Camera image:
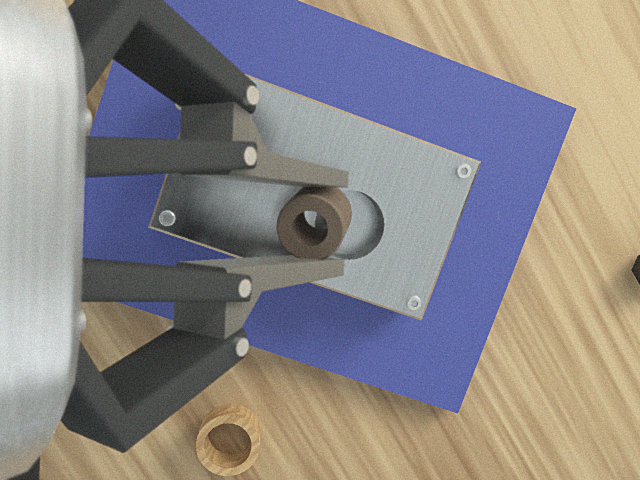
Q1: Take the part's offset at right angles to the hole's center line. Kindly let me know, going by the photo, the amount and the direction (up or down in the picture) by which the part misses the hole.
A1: Up, 4.6 mm
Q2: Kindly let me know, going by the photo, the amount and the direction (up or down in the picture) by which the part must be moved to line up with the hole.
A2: Down, 4.6 mm
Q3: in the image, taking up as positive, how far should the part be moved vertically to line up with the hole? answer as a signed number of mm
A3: -4.6 mm
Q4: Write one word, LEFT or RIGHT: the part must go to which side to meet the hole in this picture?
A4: RIGHT
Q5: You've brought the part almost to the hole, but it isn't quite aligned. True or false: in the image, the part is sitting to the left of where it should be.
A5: True
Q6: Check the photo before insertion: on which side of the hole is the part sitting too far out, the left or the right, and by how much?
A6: The left, 10.6 mm
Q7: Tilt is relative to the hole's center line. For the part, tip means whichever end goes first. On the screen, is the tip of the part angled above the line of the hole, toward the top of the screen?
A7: Yes
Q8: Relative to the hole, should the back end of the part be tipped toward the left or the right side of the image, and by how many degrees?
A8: Toward the right side, 12 degrees
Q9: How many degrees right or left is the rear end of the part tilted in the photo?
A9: 12° left.
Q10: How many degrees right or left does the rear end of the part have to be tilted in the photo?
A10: 12° right.
